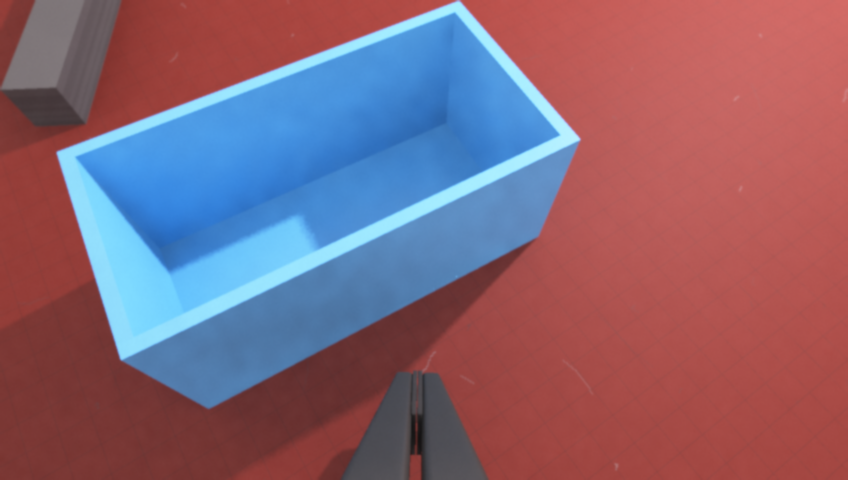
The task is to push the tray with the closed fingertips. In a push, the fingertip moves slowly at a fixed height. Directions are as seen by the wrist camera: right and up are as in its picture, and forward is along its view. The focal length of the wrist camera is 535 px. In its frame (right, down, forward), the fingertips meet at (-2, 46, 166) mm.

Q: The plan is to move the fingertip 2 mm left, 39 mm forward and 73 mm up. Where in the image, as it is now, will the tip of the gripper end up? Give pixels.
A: (413, 170)

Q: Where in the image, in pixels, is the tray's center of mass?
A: (338, 209)

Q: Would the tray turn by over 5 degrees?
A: Yes.
